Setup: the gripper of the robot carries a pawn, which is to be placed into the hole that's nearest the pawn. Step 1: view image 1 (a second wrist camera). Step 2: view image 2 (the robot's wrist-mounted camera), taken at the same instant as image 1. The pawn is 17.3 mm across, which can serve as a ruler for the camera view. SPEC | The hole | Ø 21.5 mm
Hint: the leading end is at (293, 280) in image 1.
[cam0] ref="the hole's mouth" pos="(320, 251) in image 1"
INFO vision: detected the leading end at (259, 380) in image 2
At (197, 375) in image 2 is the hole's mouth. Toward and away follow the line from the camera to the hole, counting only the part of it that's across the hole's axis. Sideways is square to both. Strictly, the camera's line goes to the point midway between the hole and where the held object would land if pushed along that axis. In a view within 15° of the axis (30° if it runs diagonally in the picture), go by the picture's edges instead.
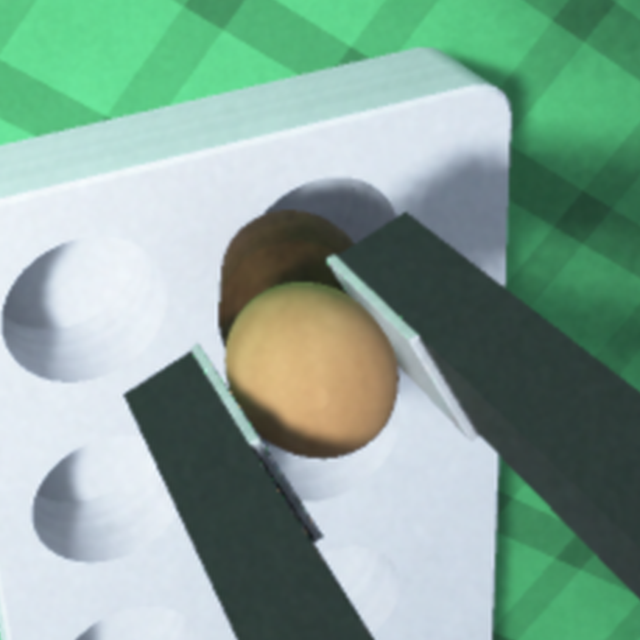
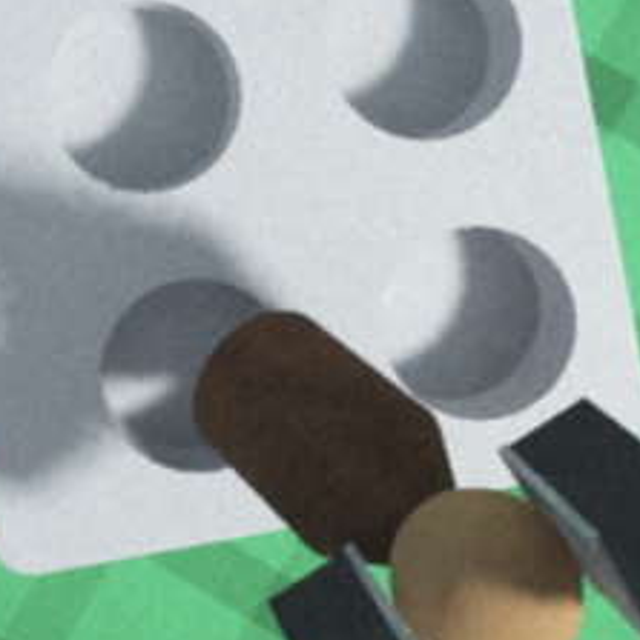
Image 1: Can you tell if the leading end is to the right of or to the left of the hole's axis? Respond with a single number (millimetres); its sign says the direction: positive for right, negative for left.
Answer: -5

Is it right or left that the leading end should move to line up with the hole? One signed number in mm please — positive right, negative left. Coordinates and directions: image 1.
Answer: 5

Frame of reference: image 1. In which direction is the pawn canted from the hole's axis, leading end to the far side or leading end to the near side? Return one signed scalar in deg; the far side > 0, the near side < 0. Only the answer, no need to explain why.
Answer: 33

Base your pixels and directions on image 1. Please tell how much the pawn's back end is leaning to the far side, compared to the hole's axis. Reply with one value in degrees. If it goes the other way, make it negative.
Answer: -33
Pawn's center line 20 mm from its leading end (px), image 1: (302, 327)
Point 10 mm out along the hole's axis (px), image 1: (363, 299)
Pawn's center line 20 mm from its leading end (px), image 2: (382, 491)
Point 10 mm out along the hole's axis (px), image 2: (208, 396)
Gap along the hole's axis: 5 mm
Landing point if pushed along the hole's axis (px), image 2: (253, 371)
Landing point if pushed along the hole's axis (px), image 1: (275, 258)
